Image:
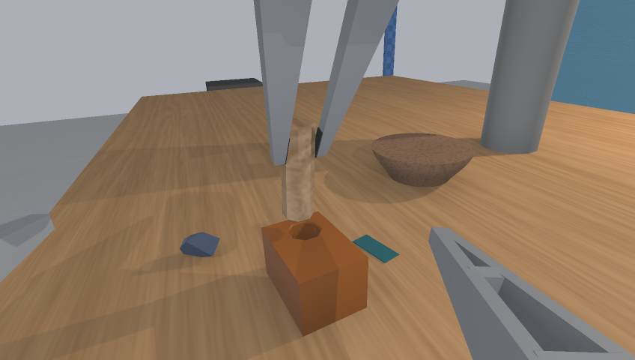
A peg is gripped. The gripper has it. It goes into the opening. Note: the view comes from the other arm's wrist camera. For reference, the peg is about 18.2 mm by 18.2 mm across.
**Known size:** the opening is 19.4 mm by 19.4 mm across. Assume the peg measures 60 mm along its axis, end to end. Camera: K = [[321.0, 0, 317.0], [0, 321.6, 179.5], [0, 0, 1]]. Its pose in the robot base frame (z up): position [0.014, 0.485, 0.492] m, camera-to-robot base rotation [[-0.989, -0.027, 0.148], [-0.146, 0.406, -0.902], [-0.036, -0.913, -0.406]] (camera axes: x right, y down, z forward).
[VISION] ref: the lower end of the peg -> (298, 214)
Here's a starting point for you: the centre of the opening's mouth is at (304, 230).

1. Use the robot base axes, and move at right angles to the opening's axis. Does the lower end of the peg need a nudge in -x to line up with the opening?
yes
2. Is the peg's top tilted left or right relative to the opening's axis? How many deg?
right, 3 degrees
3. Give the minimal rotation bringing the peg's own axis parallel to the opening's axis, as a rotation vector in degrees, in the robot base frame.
[3, 4, 0]
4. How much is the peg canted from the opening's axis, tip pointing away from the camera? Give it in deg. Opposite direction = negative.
+4
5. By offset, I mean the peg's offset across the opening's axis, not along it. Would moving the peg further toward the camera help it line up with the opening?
Yes
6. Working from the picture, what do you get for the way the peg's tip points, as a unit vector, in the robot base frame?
[0.07, -0.06, -1.00]
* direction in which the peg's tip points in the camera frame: [-0.03, 0.88, 0.47]
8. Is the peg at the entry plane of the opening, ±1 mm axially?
no
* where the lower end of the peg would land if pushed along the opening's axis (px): (298, 227)
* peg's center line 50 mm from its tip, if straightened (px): (292, 137)
